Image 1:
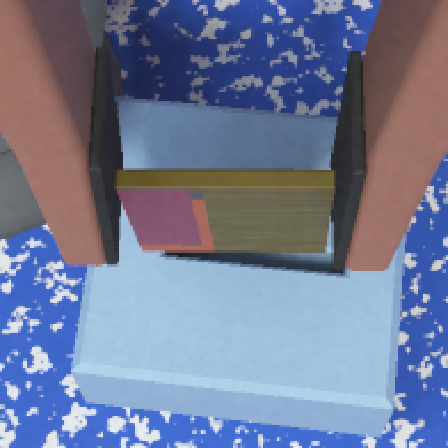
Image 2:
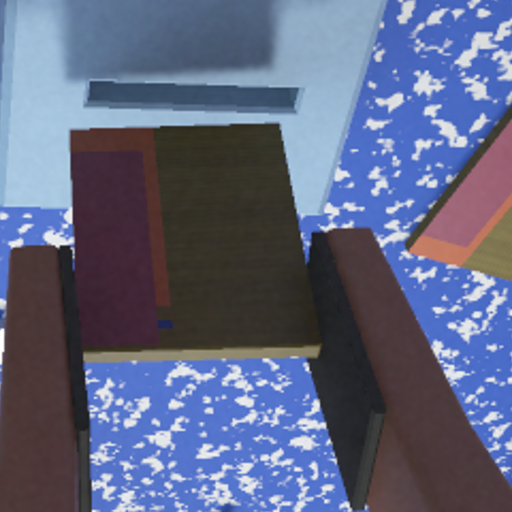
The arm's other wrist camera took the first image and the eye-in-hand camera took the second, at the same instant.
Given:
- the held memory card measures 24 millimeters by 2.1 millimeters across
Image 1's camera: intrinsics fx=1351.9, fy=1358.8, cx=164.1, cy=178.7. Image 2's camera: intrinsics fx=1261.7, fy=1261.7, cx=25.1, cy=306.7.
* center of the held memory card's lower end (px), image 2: (173, 131)
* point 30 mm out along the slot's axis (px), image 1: (257, 170)

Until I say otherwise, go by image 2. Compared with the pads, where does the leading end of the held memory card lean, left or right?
right
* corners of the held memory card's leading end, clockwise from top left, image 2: (69, 127), (279, 121), (277, 134), (69, 141)
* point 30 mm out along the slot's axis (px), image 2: (229, 273)
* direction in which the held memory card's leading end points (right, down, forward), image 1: [0.08, 0.27, 0.96]
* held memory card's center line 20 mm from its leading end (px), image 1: (228, 206)
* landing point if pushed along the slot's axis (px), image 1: (233, 257)
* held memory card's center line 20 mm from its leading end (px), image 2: (188, 263)
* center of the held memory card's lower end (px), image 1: (233, 244)
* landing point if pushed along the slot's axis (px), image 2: (168, 102)
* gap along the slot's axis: 5.5 mm

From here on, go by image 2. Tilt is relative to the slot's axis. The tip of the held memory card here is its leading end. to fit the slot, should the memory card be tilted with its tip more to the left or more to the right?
left

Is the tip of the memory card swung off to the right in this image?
Yes.
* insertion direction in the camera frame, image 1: [0.05, 0.37, 0.93]

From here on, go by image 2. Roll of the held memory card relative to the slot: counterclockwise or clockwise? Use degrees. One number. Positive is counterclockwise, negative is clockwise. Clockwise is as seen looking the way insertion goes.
+6

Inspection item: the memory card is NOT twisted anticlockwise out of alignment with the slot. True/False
False
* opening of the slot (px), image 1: (255, 253)

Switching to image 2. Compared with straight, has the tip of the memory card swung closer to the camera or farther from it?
closer

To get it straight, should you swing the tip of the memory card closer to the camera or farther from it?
farther
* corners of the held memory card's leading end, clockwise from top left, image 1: (142, 236), (324, 237), (325, 252), (142, 251)
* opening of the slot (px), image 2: (193, 97)

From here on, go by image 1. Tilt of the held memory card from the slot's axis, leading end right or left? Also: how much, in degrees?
1 degree right

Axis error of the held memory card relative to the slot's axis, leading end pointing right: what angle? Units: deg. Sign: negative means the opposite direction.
+1

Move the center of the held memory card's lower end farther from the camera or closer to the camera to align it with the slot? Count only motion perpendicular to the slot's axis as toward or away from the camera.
farther
